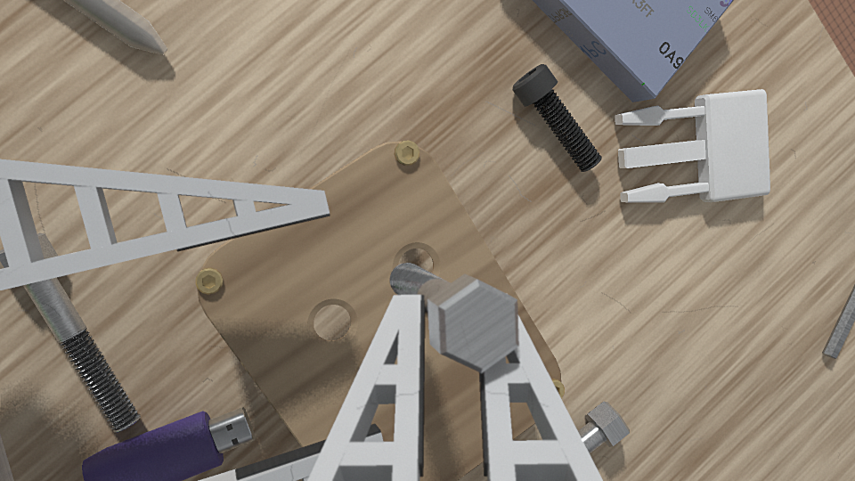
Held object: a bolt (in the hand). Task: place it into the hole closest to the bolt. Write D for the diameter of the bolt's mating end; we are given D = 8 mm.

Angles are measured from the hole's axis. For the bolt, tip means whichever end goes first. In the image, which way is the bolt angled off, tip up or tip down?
Tip down
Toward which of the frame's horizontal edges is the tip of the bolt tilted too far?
Toward the bottom edge
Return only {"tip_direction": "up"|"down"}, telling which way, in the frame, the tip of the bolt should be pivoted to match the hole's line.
{"tip_direction": "up"}
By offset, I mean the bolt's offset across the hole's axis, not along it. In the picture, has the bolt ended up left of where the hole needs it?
Yes
